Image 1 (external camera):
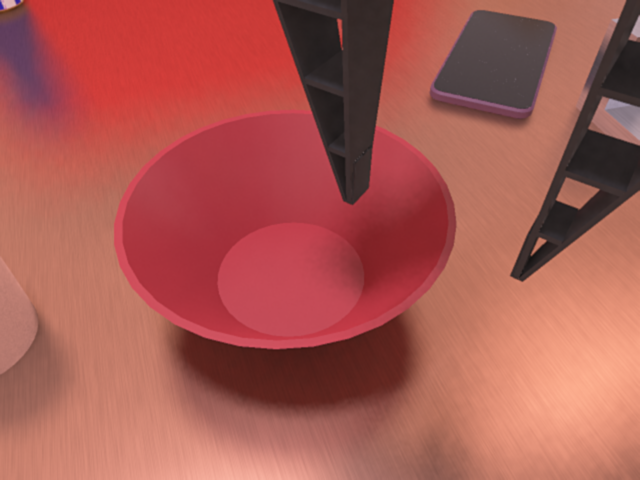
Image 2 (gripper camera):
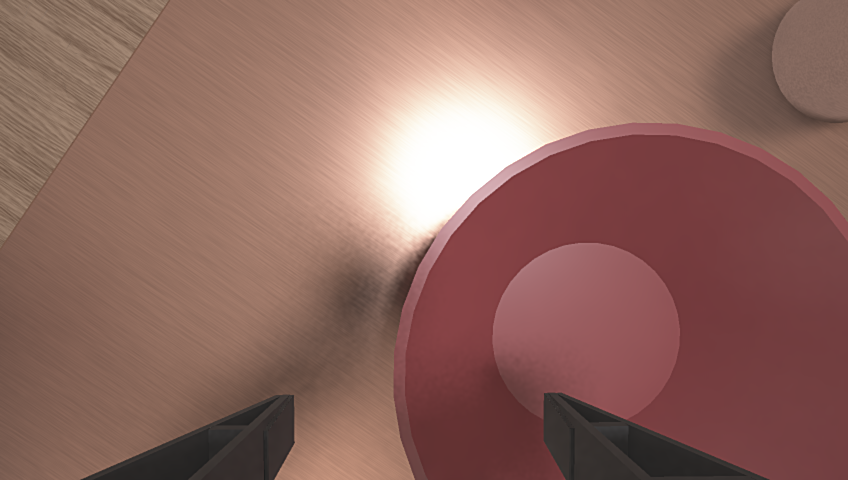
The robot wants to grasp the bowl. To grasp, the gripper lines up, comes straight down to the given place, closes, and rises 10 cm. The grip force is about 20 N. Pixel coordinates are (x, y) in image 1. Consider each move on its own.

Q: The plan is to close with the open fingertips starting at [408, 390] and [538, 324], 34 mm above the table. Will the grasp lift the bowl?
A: No.

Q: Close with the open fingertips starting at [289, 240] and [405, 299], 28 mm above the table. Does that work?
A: No.

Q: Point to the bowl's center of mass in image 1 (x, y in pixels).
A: [289, 249]
